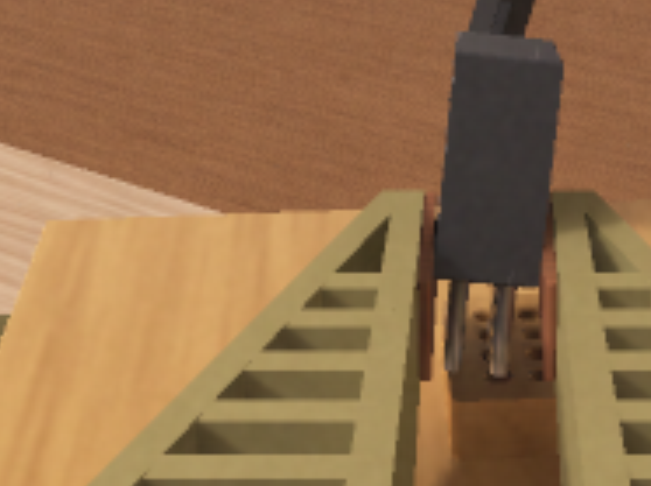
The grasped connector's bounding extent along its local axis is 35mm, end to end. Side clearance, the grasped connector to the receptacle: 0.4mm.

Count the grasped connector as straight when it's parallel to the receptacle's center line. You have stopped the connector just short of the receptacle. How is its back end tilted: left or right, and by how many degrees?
Right, 6°
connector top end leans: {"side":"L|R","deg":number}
{"side":"R","deg":6}
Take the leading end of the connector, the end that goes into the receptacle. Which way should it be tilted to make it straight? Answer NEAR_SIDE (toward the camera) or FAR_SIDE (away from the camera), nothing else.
FAR_SIDE
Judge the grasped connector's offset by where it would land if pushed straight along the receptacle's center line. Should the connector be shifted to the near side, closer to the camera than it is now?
No
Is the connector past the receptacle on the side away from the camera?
No
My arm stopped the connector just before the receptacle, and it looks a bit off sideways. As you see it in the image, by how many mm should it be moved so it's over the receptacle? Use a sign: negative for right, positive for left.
-4.5 mm
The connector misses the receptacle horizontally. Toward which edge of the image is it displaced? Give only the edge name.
left
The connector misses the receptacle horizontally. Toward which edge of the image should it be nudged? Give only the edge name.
right
